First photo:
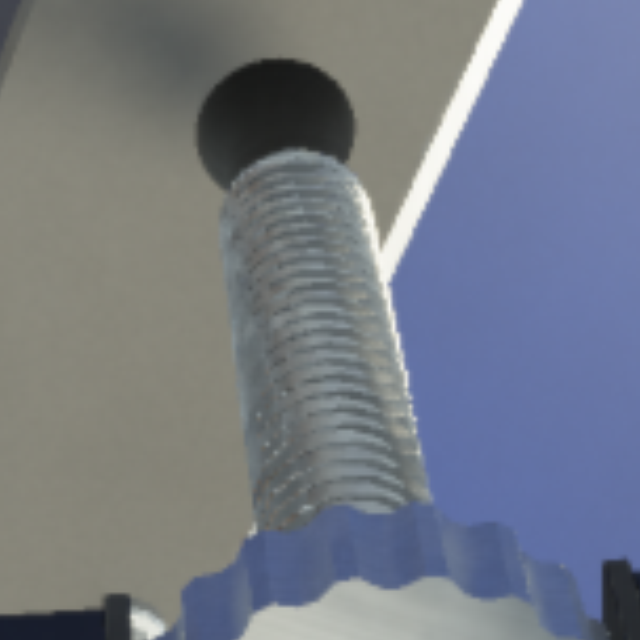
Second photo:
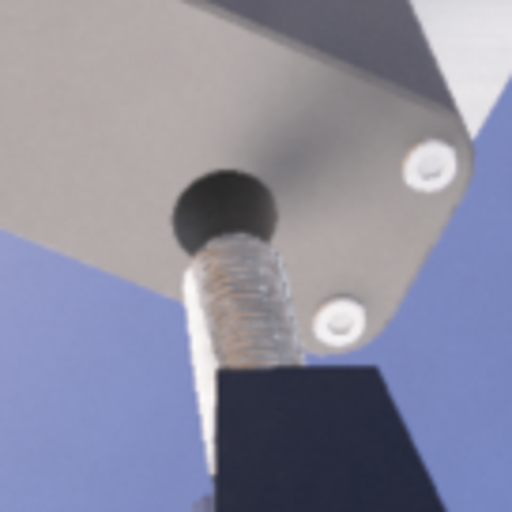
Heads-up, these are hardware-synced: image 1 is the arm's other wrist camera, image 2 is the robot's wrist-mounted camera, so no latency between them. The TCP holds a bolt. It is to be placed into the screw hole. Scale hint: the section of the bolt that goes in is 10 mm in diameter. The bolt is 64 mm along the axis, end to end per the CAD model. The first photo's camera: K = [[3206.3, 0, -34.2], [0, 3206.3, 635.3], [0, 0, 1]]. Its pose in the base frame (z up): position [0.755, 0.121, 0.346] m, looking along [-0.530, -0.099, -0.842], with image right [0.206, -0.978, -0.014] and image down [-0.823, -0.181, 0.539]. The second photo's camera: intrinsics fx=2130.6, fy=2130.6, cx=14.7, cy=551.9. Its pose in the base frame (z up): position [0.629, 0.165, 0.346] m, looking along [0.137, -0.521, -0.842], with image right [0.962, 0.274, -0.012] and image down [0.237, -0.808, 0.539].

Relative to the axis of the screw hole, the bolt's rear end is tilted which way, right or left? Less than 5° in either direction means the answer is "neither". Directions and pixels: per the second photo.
neither
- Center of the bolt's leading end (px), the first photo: [294, 216]
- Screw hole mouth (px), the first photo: [275, 132]
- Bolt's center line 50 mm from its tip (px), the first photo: [362, 629]
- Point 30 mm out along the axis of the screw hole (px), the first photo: [308, 334]
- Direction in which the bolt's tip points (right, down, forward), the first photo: [0.02, -0.54, 0.84]
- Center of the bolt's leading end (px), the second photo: [234, 278]
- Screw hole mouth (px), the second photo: [224, 219]
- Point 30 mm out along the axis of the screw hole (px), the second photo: [248, 353]
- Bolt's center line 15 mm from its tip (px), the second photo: [247, 348]
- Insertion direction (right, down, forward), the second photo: [0.01, -0.54, 0.84]
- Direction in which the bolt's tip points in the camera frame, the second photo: [0.01, -0.54, 0.84]
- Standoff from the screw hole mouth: 0.0134 m
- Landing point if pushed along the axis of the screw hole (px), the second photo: [225, 221]
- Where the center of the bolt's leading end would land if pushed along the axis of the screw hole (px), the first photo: [280, 132]
